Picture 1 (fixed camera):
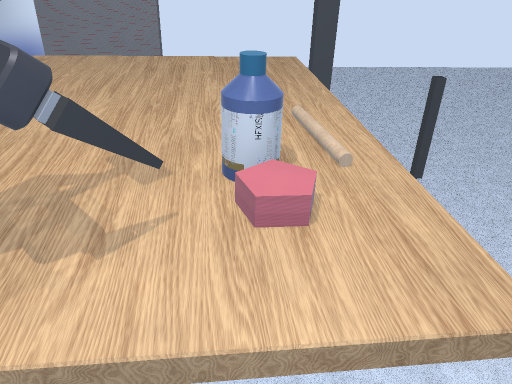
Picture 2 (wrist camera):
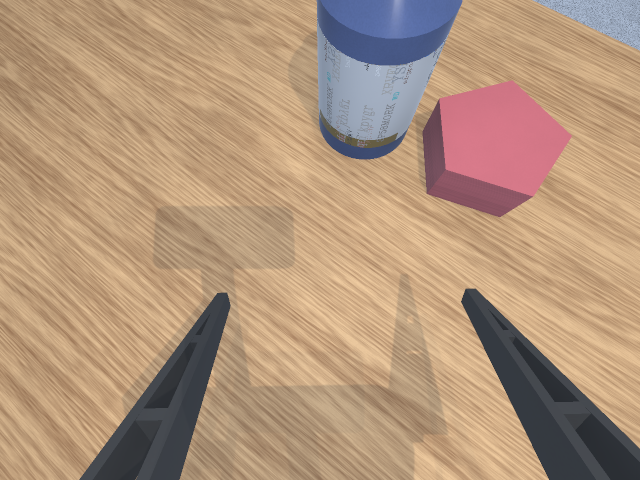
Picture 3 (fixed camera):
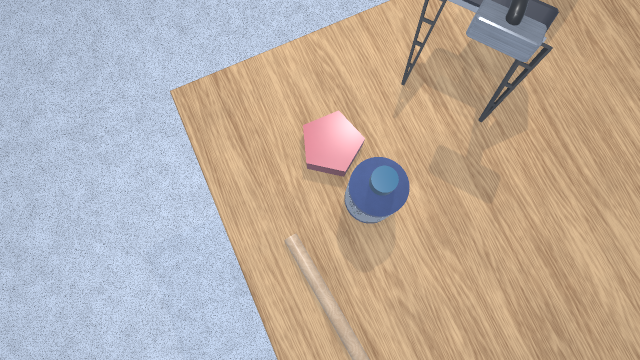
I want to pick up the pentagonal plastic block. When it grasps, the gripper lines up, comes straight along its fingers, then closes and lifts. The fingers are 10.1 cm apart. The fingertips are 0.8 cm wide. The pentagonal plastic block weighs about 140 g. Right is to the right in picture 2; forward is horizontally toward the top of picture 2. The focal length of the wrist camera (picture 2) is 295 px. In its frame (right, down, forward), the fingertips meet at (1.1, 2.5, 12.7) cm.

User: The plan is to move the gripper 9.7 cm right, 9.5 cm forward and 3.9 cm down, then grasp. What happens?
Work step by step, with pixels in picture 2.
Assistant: Open fingertips: (409, 155) and (566, 151)
Their height above the table: 2.3 cm
Way in: clear.
The fingers overlap it by 2.2 cm from their tips.
Width at the pads: 7.2 cm
Once gripped, the pads press on it about 20° from head-on.
Weight: about 140 g
Center of mass: (485, 149)
The pads can hold that.
Answer: It's held firmly, and lifts cleanly.
